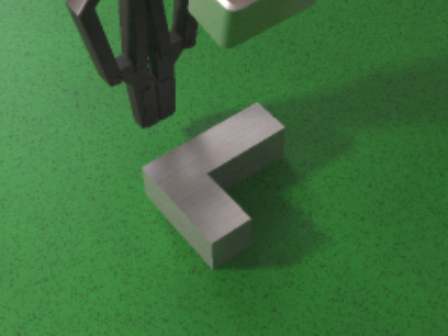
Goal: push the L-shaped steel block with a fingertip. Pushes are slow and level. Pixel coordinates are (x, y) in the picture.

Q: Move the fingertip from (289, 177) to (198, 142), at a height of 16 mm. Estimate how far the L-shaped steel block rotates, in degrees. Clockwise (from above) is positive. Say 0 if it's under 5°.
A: -41
